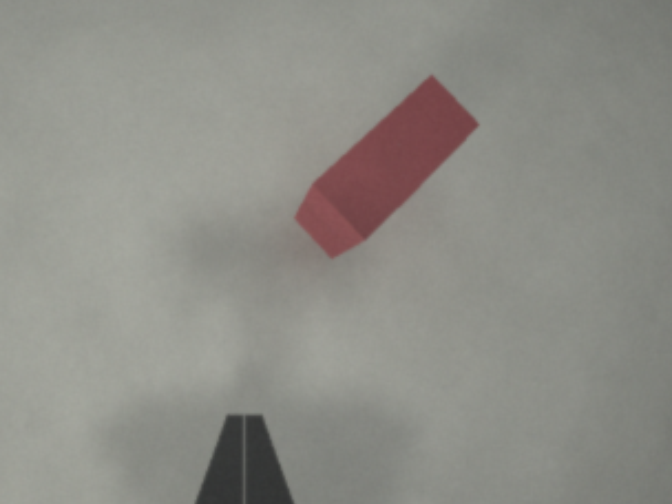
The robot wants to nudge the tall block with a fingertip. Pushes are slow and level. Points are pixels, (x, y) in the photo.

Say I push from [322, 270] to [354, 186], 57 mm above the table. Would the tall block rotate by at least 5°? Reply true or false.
true
